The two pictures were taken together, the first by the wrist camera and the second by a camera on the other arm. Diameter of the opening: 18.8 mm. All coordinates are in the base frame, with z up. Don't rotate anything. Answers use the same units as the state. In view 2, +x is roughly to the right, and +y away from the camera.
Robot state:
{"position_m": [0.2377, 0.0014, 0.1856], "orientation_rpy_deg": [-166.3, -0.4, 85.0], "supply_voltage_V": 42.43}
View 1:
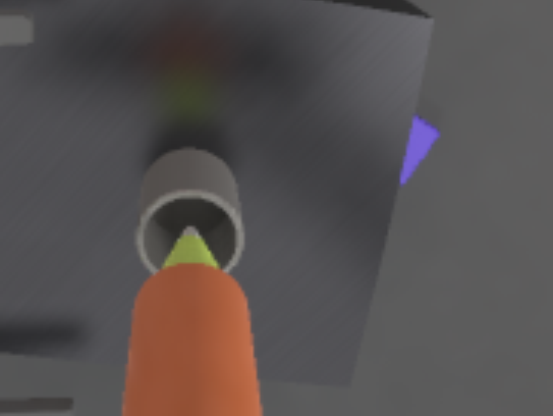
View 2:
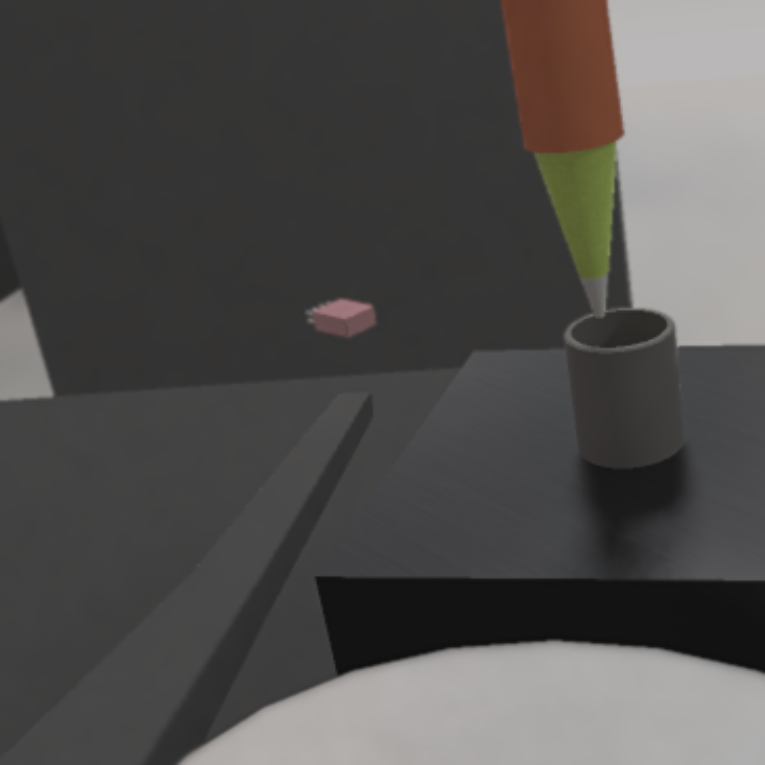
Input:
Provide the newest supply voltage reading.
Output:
42.43 V
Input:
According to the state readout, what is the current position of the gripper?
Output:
[0.2377, 0.0014, 0.1856]
